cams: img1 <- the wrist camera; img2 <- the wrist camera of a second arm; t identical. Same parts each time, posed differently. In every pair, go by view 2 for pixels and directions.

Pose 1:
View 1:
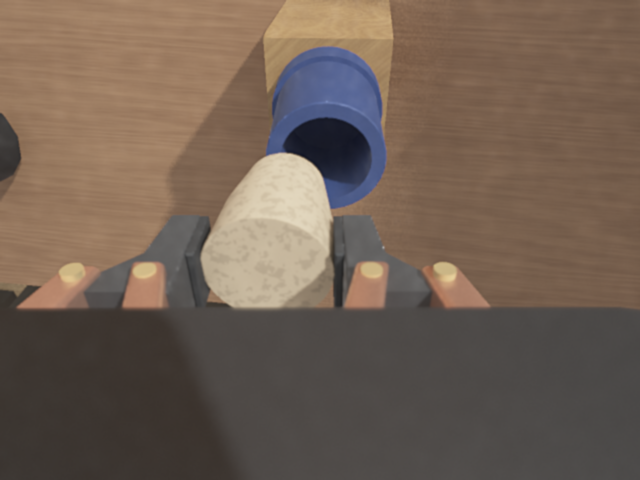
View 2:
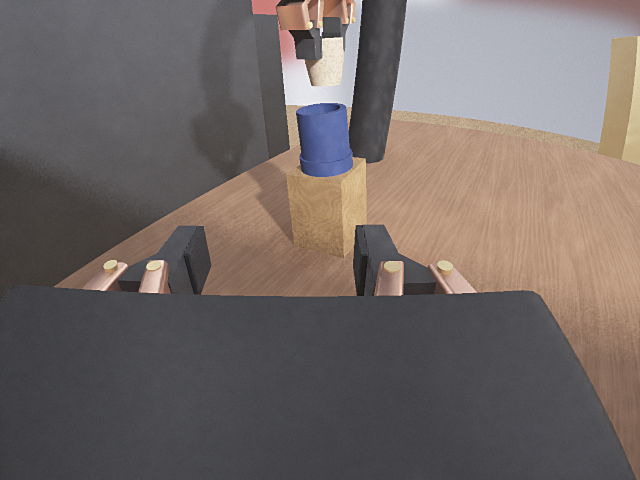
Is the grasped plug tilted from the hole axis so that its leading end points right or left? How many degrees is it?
Left, 2°

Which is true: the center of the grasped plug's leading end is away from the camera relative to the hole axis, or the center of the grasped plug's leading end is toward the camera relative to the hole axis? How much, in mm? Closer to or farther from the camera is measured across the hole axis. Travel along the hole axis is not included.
Away, 10.8 mm

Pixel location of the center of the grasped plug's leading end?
(325, 84)

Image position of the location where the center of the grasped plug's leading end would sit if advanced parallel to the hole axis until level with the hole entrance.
(327, 104)

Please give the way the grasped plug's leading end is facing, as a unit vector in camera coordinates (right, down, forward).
[0.08, 0.83, 0.55]

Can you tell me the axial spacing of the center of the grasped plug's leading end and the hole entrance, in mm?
17.8 mm

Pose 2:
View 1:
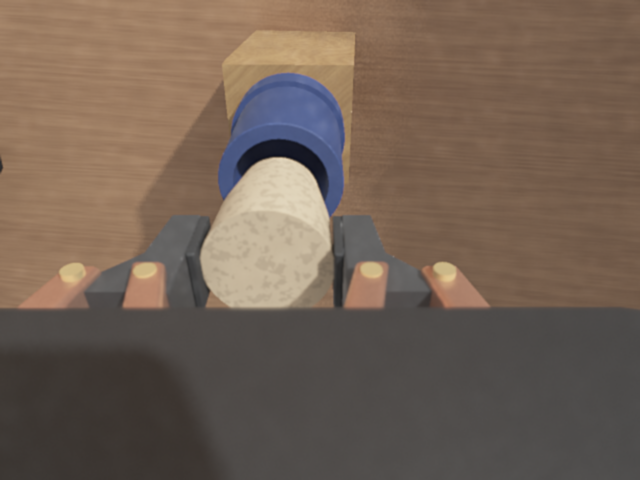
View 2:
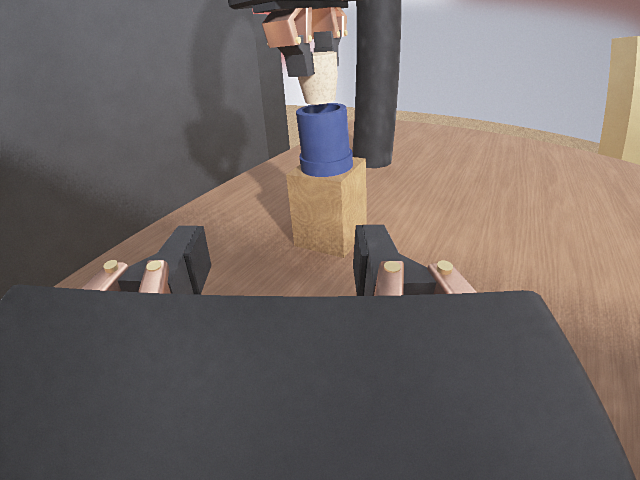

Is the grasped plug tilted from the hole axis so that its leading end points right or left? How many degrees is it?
0°

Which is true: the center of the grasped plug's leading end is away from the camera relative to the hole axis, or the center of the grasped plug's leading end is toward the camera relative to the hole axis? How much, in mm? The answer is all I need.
0.0 mm

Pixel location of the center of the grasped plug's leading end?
(320, 100)

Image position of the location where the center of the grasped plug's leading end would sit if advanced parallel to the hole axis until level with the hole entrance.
(321, 108)

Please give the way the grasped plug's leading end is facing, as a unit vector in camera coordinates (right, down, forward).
[0.10, 0.81, 0.57]

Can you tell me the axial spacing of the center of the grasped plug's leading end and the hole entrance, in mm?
6.5 mm

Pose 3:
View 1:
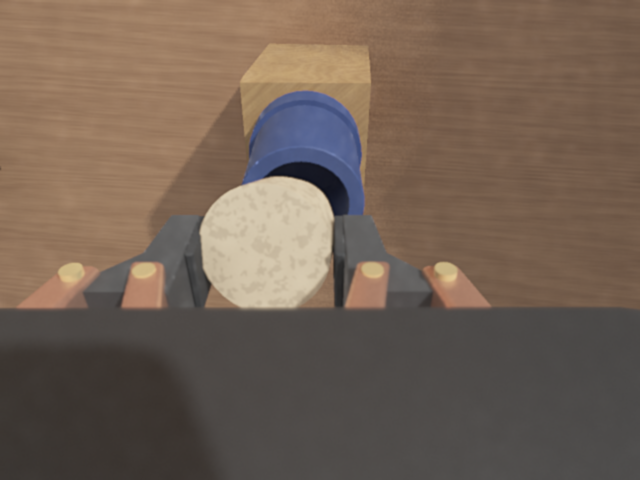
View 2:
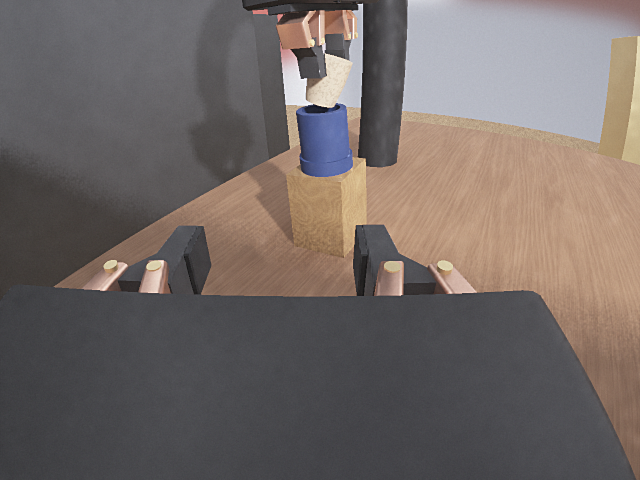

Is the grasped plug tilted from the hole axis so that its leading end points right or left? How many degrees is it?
Left, 20°

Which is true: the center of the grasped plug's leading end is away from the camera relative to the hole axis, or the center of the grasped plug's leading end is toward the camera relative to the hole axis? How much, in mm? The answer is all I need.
Away, 2.9 mm

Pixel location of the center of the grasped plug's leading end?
(319, 102)

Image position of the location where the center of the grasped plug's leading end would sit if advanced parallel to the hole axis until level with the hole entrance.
(320, 107)

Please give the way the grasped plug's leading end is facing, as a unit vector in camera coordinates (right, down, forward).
[-0.25, 0.77, 0.58]

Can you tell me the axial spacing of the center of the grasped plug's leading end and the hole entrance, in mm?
4.8 mm
